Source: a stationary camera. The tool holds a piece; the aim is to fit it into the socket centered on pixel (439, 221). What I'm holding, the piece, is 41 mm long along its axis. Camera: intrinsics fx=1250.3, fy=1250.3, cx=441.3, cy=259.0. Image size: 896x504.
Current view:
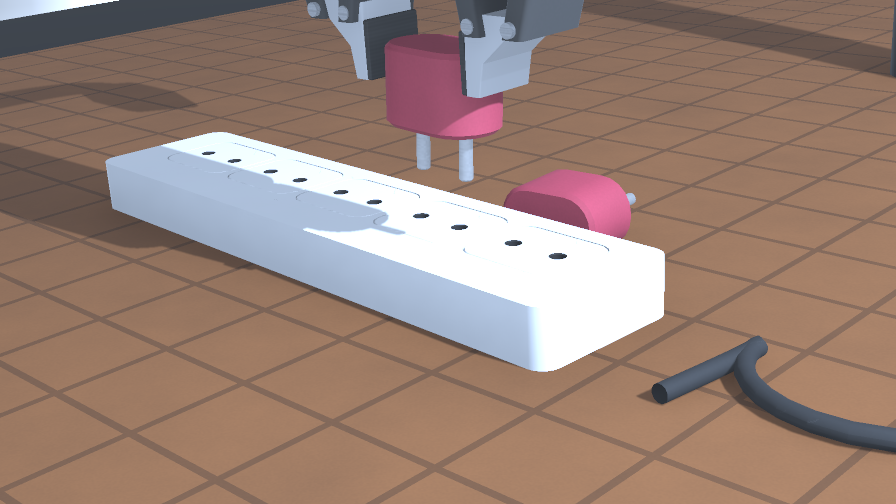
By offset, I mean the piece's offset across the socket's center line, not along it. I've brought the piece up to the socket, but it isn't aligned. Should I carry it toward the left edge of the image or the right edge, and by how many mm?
The left edge, 2.4 mm
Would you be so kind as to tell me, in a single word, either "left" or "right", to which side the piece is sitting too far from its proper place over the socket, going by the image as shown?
right
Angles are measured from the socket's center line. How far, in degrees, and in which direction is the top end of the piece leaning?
2° to the right
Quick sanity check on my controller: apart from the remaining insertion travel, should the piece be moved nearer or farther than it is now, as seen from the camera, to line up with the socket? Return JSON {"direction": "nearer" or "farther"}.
{"direction": "farther"}
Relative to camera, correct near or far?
Far
